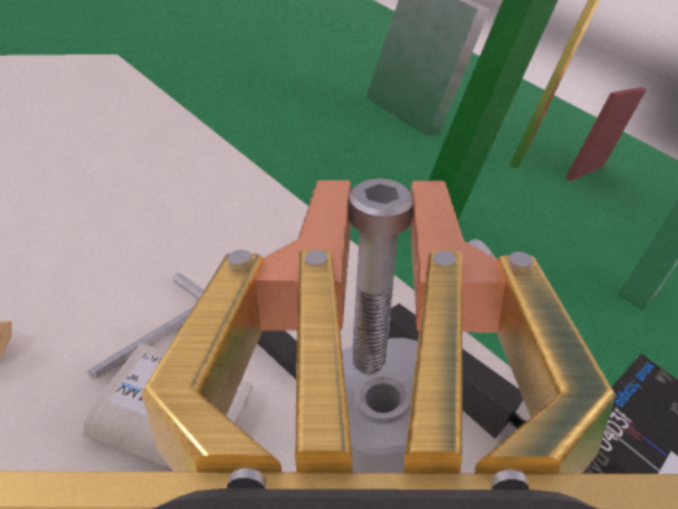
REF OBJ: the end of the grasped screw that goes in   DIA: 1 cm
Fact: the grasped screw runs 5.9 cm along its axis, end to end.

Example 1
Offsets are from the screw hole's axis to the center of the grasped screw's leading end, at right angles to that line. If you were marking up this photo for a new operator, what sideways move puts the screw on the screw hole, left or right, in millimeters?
Right, 4.3 mm
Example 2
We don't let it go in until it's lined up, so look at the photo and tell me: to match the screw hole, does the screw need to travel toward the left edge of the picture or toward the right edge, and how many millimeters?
Toward the right edge, 4.3 mm
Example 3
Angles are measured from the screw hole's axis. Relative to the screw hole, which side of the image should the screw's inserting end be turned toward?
Right
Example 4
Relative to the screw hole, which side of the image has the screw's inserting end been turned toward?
Left
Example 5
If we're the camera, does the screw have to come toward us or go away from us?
toward us
